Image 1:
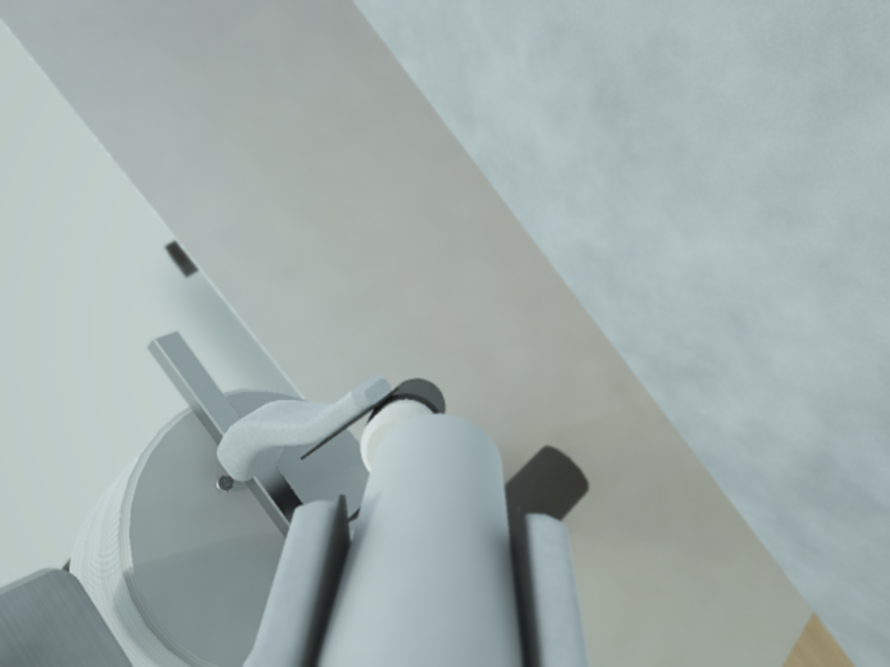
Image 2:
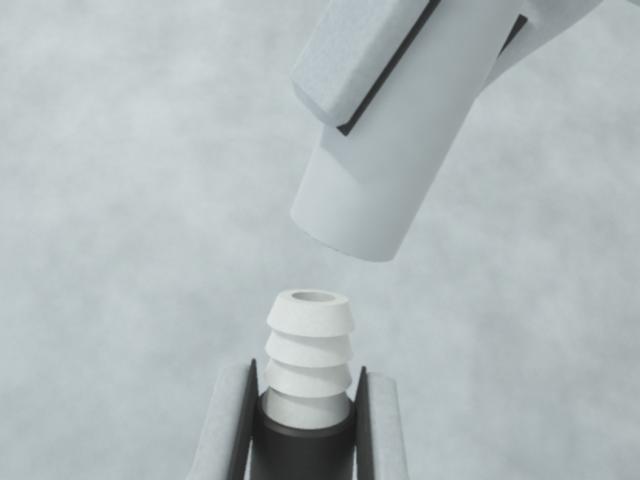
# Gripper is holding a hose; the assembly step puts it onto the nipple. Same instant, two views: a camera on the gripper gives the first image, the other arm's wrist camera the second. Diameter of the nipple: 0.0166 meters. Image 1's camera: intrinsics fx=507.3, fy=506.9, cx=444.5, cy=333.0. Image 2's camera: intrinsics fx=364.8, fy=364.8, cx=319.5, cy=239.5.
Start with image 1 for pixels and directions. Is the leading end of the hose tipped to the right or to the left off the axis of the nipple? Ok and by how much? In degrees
2 degrees right

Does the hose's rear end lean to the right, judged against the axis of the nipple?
No

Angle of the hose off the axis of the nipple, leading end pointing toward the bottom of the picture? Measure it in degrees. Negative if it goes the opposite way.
-24

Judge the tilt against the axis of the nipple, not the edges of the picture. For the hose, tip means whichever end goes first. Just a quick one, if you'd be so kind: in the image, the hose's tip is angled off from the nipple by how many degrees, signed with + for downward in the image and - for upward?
-24°
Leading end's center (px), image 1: [437, 467]
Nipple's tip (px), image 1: [398, 452]
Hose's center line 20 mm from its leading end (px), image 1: [430, 557]
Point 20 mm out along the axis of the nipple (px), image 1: [387, 478]
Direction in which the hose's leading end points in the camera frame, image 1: [0.04, -0.39, 0.92]
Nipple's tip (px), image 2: [313, 296]
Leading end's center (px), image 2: [342, 233]
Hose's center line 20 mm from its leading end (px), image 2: [385, 137]
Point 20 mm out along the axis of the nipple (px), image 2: [321, 187]
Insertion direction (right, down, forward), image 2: [-0.07, 1.00, 0.06]
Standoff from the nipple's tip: 12 mm
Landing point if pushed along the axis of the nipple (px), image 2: [338, 291]
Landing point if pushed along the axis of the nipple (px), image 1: [438, 452]

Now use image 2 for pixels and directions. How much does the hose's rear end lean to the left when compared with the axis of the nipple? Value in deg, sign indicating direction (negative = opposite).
-18

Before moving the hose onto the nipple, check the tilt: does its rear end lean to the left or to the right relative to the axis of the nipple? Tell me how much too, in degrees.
18 degrees right

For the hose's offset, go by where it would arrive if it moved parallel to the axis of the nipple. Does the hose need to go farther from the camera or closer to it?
Closer to the camera, by 7 mm.

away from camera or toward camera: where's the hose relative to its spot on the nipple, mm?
away from camera, 7 mm
